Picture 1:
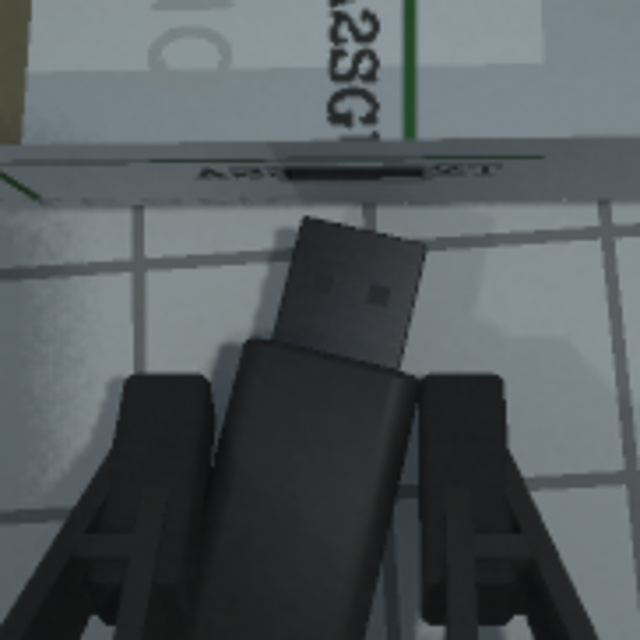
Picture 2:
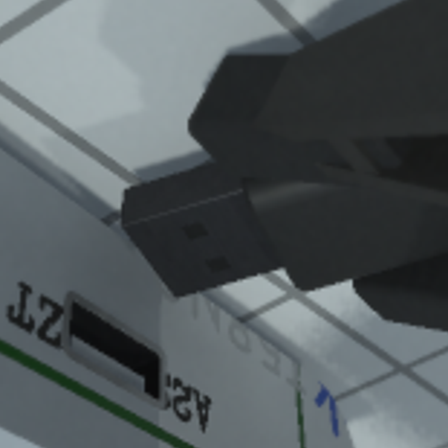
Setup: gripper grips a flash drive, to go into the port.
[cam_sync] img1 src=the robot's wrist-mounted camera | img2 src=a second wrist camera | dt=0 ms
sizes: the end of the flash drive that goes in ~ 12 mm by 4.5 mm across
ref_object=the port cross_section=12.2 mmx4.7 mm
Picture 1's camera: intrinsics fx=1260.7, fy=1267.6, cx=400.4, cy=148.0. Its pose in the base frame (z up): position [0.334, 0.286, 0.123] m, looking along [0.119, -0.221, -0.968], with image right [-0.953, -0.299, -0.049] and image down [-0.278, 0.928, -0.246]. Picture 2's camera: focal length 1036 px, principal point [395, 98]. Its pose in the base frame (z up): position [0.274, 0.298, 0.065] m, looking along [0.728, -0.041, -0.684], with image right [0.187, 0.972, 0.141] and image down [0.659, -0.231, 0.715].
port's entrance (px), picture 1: [354, 173]
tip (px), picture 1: [365, 232]
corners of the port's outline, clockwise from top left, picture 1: [281, 168], [423, 166], [424, 178], [288, 180]
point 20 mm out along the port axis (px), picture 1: [352, 407]
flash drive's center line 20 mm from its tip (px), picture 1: [314, 446]
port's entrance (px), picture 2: [117, 352]
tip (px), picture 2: [149, 245]
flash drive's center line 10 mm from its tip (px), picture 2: [250, 216]
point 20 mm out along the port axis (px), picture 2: [310, 265]
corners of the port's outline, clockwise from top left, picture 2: [71, 299], [160, 355], [160, 402], [67, 348]
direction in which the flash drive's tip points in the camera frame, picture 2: [-0.95, 0.28, 0.09]
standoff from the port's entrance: 3.5 mm
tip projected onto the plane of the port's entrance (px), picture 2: [119, 259]
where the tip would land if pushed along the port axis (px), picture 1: [365, 196]
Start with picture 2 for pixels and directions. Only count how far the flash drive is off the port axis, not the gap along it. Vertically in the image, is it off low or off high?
High
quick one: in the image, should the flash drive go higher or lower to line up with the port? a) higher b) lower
b
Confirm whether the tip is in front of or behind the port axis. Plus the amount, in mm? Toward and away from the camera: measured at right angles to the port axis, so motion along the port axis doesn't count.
6.1 mm behind
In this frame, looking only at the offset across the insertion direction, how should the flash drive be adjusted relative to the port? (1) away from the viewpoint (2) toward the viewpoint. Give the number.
2
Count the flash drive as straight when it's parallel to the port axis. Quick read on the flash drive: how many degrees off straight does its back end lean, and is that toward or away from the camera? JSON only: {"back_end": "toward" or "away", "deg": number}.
{"back_end": "away", "deg": 10}
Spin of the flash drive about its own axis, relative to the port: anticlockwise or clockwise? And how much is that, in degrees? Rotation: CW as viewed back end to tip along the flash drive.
3° clockwise
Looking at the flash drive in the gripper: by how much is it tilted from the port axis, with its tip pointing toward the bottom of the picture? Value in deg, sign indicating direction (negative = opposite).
-8
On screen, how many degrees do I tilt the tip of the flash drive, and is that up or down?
8°, down
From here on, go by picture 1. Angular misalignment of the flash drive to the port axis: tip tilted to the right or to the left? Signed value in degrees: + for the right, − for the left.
+13
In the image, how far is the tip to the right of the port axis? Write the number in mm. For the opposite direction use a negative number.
+1.1
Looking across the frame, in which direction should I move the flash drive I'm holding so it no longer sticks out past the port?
To the left.
